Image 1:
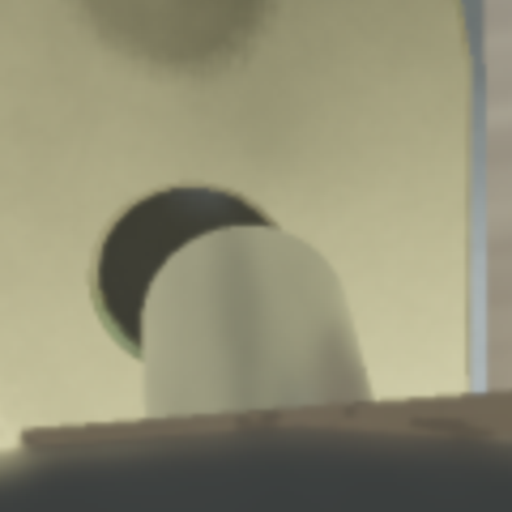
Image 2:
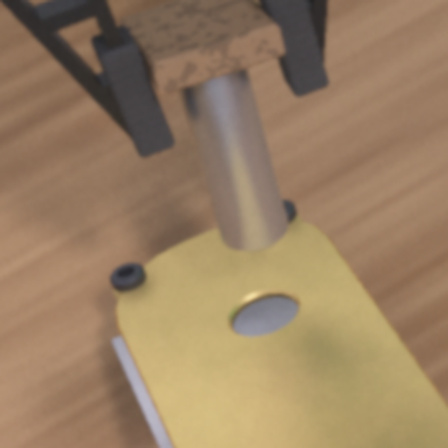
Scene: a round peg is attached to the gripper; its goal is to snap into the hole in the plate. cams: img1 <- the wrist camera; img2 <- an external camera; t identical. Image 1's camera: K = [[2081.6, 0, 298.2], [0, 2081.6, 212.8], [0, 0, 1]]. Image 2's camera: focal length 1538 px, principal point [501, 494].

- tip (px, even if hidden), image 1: [244, 312]
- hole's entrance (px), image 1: [192, 280]
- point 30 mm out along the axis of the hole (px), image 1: [163, 510]
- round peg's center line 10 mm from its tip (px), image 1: [255, 385]
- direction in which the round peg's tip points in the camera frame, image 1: [-0.08, -0.33, 0.94]
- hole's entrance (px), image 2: [263, 312]
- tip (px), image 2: [257, 239]
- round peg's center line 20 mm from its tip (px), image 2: [227, 133]
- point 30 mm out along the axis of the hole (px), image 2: [207, 164]
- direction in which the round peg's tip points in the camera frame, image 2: [0.13, 0.73, 0.67]
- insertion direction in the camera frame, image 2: [0.19, 0.69, 0.69]
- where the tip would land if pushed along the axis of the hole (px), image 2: [278, 295]
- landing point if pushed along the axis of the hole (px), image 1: [249, 236]
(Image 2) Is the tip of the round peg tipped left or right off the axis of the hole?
left
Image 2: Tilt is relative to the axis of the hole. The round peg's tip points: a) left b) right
a
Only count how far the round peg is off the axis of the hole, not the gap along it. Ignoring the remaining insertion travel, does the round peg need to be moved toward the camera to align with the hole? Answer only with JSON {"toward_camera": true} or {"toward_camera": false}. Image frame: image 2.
{"toward_camera": true}
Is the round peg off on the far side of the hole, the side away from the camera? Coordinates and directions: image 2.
Yes
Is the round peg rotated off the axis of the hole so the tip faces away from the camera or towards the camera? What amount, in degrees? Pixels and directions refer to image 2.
1.1° towards
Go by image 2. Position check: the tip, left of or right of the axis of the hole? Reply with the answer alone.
right
